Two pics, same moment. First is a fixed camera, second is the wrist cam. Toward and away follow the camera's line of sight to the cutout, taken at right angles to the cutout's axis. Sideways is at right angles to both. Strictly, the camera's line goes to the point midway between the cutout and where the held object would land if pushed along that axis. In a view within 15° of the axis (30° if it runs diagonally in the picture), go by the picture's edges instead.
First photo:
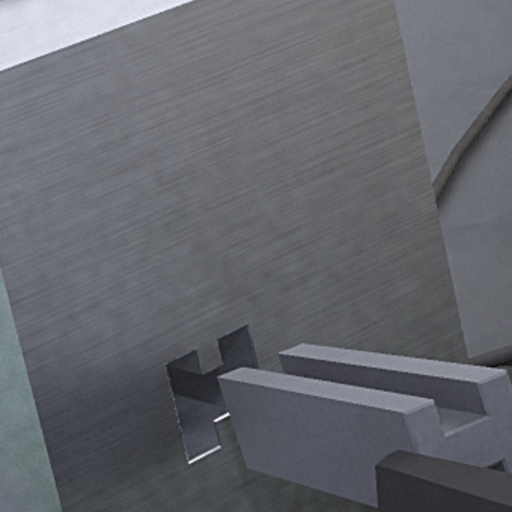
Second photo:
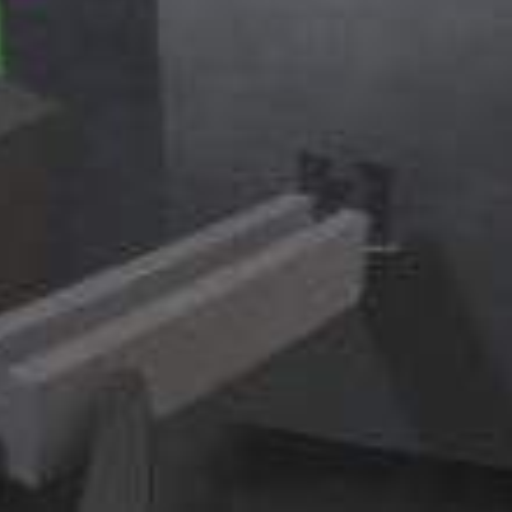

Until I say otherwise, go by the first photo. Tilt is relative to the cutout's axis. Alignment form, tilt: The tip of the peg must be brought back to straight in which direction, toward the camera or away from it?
The tip must be brought back 20° toward the camera.
